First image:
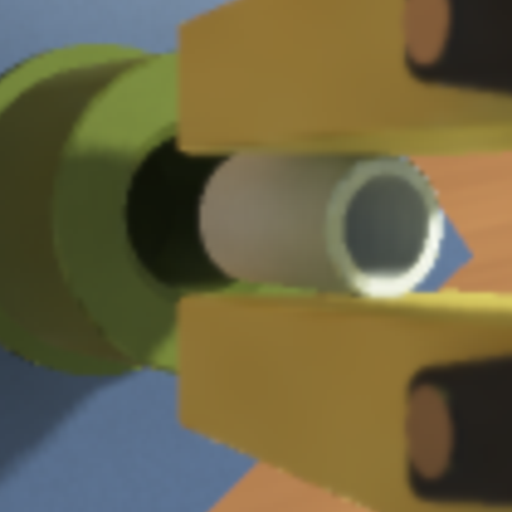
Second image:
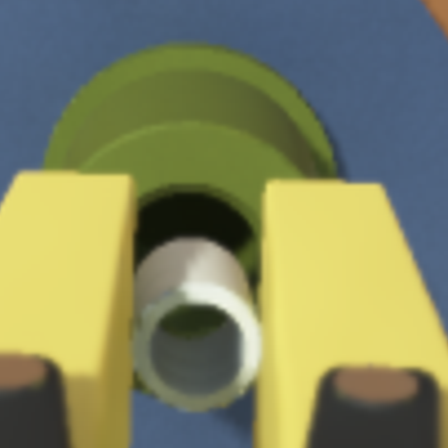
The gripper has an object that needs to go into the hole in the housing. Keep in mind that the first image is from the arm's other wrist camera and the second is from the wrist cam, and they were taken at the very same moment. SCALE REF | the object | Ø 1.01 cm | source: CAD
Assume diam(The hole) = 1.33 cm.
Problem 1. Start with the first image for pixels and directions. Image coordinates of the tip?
(255, 216)
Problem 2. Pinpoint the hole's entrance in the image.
(206, 212)
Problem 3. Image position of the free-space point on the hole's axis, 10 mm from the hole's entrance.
(264, 214)
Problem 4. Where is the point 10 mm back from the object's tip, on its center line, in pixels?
(332, 222)
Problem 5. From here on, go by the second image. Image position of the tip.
(190, 297)
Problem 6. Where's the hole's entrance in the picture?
(188, 267)
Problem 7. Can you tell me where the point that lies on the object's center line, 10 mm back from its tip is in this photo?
(194, 327)
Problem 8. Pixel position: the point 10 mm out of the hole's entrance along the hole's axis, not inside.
(188, 306)
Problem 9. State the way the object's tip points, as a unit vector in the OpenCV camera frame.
[-0.04, -0.26, 0.96]
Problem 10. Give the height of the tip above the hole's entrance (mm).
8.3
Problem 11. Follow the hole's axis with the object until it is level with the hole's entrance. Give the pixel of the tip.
(190, 265)
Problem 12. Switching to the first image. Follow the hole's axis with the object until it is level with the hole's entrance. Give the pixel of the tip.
(208, 214)
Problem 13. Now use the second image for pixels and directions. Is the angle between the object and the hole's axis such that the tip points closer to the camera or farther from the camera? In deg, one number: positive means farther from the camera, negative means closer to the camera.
6
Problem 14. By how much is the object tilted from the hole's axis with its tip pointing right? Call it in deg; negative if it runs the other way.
-2
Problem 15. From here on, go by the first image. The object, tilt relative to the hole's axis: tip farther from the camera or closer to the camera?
Closer
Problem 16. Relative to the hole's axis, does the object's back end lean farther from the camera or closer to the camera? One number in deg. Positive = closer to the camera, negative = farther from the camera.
-6
